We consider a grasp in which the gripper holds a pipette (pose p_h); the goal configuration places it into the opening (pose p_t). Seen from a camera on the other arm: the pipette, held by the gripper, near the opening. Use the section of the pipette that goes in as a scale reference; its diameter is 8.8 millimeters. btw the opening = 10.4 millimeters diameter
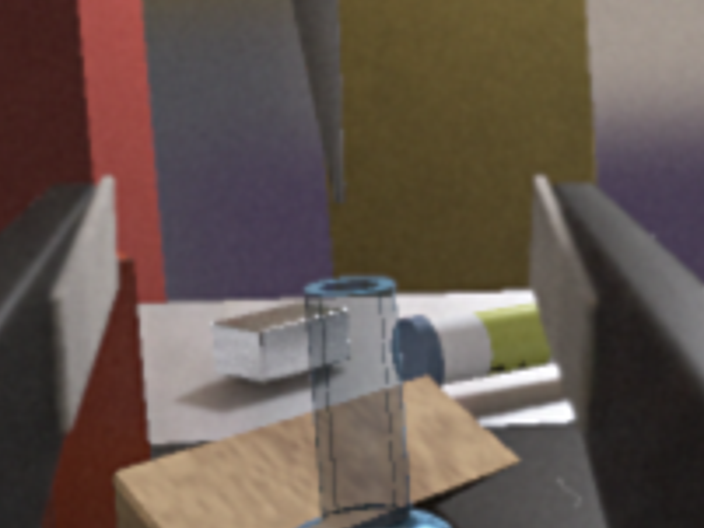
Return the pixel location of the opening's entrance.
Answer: x=349, y=286
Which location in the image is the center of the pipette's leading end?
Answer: x=339, y=203
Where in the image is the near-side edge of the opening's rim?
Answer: x=350, y=291
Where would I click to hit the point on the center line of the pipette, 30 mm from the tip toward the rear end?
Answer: x=318, y=30
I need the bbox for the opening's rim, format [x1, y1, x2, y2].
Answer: [319, 280, 379, 292]
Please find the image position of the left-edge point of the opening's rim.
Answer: x=319, y=288
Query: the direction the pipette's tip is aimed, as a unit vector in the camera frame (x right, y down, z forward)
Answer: [0.12, 0.99, -0.09]
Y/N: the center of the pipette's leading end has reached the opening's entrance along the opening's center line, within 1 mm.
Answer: no
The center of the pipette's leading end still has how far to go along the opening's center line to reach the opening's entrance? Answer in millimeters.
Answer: 14.0 mm
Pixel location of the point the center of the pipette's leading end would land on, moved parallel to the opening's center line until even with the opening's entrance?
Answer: x=345, y=283
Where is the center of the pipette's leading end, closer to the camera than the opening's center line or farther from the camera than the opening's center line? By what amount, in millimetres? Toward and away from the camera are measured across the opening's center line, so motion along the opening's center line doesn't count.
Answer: Hard to tell from this view: probably between 6.0 mm closer and 8.0 mm farther. I'd look again from closer, or from another side.
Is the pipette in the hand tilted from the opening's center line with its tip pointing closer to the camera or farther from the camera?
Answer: closer
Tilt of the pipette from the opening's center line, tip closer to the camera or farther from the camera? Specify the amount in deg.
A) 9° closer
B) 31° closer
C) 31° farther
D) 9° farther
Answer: A
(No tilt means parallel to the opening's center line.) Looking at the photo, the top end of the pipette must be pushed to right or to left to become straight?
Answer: right
